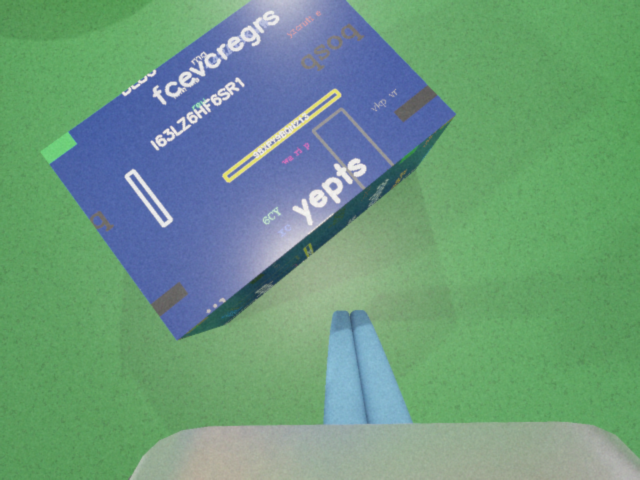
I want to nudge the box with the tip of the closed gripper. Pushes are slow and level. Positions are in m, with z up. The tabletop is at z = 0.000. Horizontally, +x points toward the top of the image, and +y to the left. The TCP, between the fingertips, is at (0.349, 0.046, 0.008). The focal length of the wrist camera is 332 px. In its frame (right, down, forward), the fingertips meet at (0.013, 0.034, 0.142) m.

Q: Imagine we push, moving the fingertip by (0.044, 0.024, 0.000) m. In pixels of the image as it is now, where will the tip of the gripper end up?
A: (294, 219)

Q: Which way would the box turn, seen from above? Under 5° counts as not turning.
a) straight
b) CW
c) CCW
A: a
